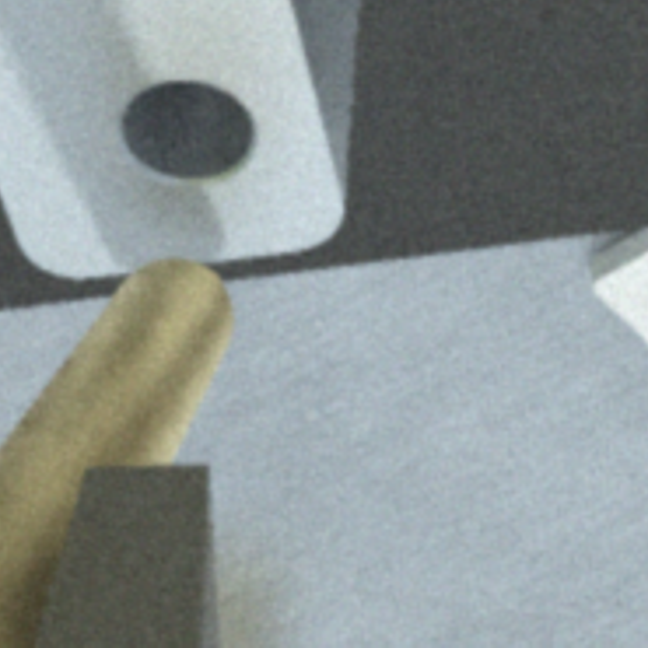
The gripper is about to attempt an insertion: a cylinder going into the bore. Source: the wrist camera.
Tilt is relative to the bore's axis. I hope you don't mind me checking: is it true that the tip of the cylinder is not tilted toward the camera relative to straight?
Yes
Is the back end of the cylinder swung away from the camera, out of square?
No
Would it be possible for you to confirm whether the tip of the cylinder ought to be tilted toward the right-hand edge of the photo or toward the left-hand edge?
It ought to be tilted toward the left-hand edge.
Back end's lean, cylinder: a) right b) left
b
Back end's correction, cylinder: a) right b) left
a
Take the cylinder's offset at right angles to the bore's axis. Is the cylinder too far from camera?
Yes
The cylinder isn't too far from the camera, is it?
Yes, it is.
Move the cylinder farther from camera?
No
